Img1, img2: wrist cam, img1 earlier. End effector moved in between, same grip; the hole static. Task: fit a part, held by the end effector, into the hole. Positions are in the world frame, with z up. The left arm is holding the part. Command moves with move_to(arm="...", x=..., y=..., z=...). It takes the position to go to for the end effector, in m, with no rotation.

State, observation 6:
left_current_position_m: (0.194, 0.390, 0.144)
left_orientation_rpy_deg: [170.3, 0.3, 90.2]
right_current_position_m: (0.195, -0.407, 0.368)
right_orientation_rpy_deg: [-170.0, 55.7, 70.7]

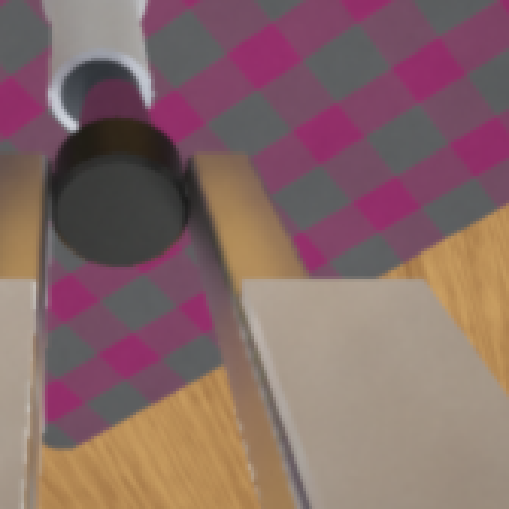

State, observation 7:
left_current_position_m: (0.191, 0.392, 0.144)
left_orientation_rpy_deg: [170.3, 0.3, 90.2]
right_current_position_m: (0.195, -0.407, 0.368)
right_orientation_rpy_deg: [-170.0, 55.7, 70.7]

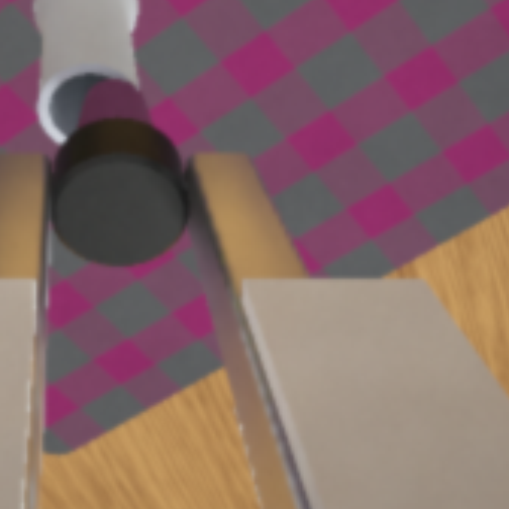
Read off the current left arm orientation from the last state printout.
[170.3, 0.3, 90.2]
